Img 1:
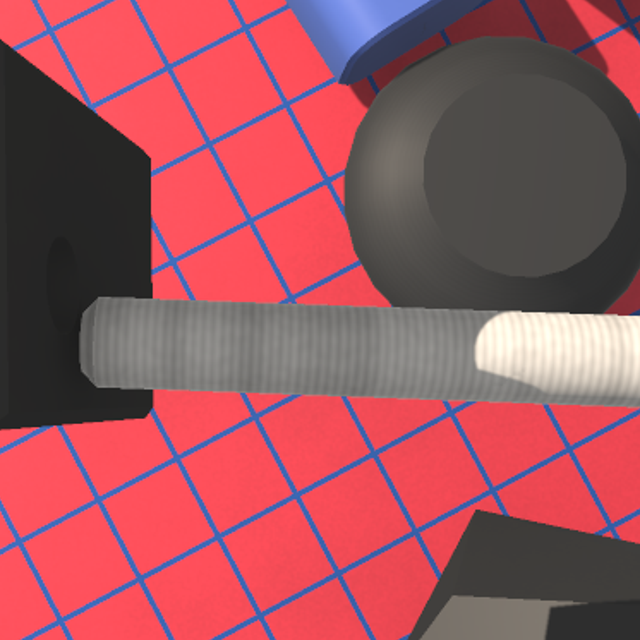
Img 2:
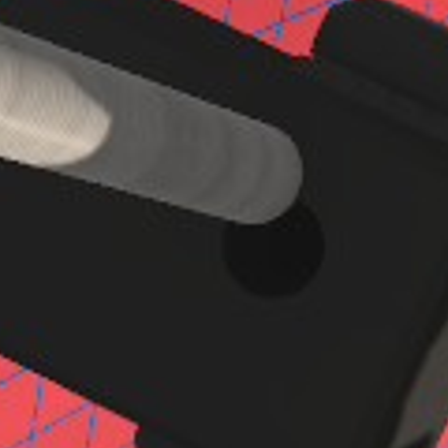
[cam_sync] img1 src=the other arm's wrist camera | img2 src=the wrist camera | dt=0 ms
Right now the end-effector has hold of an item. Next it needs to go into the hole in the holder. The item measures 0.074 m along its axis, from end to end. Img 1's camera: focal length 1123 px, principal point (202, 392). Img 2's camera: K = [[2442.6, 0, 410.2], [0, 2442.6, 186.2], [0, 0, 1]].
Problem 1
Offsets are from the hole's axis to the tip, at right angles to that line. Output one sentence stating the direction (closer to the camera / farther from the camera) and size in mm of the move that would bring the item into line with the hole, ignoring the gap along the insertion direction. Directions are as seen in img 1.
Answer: Move it 2 mm closer to the camera.

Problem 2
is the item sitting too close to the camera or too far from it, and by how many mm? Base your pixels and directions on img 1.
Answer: too far from the camera, 2 mm

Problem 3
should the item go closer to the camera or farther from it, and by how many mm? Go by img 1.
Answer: closer to the camera, 2 mm

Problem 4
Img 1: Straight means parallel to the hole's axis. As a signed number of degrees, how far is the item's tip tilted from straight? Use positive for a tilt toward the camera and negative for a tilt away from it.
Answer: +11°

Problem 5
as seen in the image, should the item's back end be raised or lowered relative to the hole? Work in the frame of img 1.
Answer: it should be raised.

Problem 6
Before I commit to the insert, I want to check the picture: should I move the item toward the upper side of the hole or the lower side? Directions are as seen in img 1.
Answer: Move it toward the upper side in the picture.

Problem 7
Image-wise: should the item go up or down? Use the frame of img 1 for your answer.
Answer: Up
